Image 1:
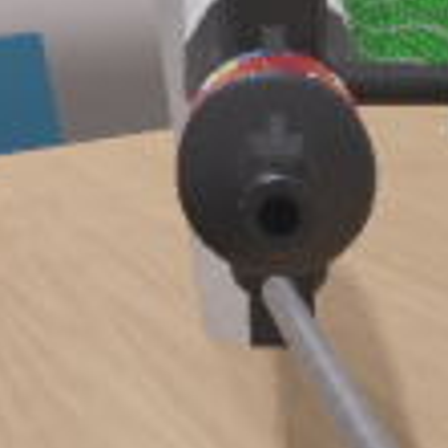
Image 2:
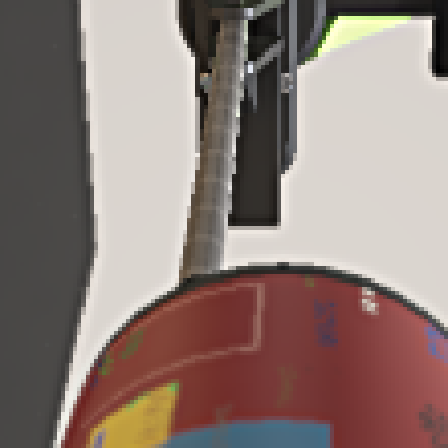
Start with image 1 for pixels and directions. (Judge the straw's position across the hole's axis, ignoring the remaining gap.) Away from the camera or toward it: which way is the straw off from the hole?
away

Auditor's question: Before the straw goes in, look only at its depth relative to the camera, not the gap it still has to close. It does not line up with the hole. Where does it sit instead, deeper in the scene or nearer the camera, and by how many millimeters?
Deeper in the scene, 13 mm

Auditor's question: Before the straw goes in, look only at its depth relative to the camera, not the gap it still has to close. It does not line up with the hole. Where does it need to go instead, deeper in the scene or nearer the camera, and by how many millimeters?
Nearer the camera, 13 mm

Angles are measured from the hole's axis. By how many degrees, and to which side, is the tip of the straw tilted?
9° to the left

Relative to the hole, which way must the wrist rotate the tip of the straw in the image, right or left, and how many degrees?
Right, 9 degrees
